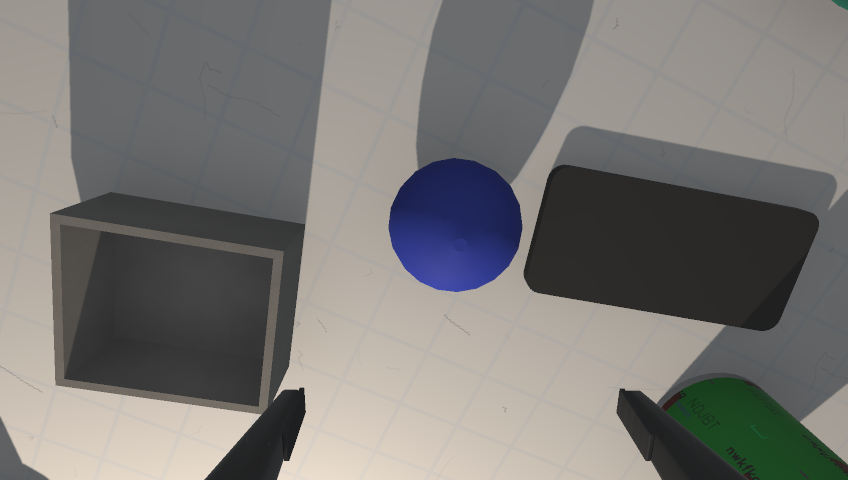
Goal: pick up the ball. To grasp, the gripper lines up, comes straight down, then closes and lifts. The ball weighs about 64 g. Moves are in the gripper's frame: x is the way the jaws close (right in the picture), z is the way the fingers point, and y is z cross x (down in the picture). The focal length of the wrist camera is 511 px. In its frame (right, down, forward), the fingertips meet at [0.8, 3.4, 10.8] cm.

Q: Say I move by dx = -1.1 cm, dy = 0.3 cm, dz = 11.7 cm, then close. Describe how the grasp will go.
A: A finger hits the ball on the way in.

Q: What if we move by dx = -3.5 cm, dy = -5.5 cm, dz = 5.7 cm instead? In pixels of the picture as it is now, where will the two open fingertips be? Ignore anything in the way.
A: [213, 114] and [445, 117]

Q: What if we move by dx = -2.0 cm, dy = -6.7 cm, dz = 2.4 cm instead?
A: [219, 67] and [522, 71]

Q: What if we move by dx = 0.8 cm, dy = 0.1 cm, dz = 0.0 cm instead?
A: [342, 403] and [652, 403]

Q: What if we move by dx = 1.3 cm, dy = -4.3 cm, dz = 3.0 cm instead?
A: [373, 172] and [645, 174]
